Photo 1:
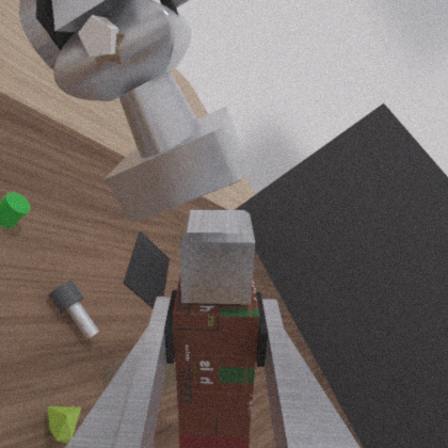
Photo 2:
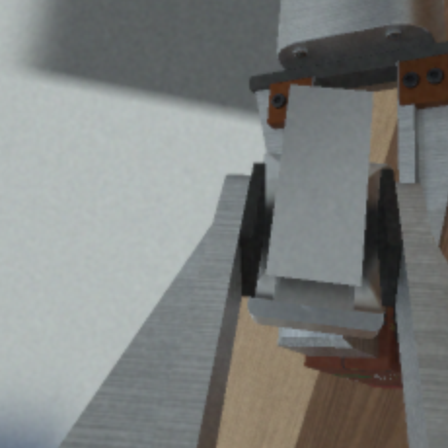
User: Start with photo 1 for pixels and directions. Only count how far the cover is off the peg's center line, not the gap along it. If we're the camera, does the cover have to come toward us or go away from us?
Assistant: away from us

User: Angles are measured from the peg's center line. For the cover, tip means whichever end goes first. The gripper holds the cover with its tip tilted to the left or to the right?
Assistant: The tip is tilted to the right.

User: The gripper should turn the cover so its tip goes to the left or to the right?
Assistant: So the tip goes to the left.

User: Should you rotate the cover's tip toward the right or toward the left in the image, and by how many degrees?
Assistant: Toward the left, 23.2°

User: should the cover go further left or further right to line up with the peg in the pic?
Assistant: further right
